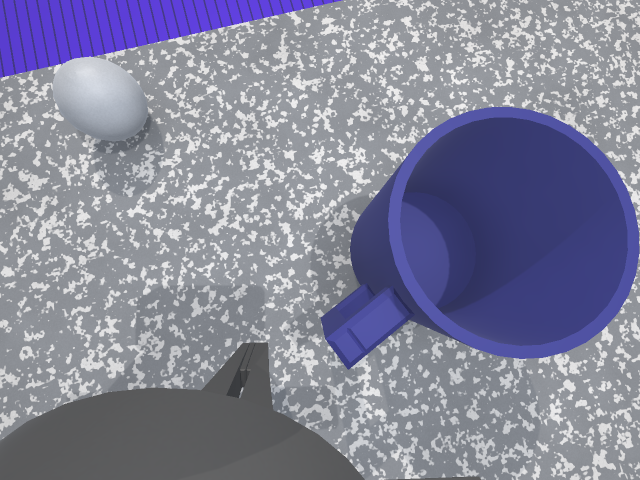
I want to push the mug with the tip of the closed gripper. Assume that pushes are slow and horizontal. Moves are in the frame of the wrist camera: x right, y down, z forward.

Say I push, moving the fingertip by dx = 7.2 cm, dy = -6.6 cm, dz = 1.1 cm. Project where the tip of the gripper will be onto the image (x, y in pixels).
[405, 210]

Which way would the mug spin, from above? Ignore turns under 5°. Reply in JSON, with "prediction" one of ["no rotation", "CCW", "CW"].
{"prediction": "CW"}

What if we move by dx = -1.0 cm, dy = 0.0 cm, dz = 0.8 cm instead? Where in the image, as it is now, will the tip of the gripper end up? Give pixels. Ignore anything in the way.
[240, 344]

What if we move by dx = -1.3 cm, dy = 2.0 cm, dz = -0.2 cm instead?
[226, 397]
